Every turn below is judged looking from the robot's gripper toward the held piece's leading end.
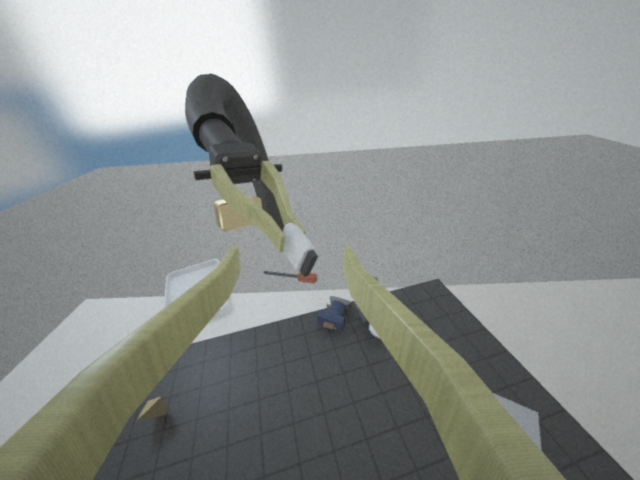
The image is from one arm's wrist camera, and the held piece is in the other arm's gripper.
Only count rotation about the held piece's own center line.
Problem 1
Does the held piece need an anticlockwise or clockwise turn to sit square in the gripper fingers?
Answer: clockwise
